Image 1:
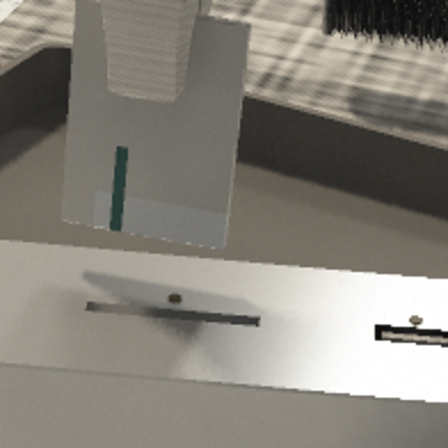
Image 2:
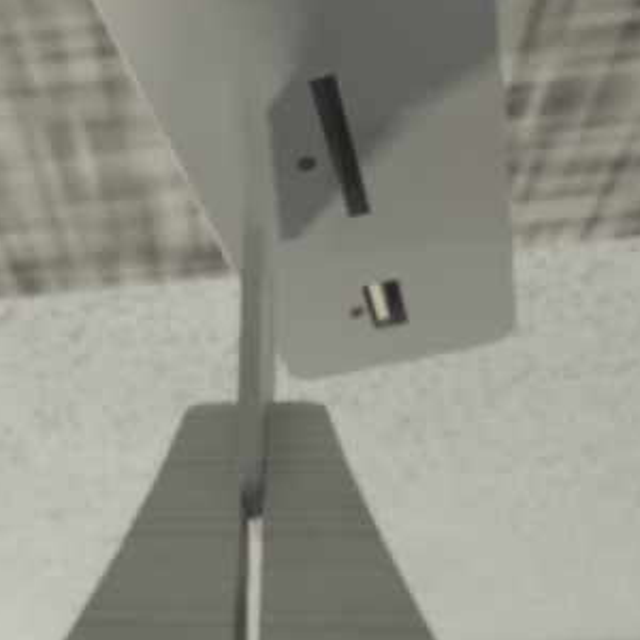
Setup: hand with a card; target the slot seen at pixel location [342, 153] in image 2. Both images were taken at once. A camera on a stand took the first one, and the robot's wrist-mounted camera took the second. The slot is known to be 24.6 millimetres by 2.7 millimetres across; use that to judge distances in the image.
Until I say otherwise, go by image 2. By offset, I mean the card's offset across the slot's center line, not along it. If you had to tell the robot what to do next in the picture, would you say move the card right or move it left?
I'd say move it right.
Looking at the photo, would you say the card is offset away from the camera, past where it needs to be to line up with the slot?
Yes
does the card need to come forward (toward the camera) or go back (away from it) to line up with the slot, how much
forward, 6.9 mm
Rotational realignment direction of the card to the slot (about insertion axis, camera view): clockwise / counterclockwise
counterclockwise
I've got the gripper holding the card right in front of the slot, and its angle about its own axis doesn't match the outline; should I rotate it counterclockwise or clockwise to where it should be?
Rotate it 10° counterclockwise.
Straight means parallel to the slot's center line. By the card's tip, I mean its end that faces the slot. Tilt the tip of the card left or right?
Left
